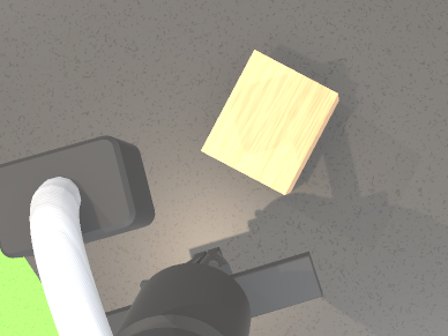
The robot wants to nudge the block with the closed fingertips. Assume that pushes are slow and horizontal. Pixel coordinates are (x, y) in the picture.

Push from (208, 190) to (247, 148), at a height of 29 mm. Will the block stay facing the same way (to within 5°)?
Yes.
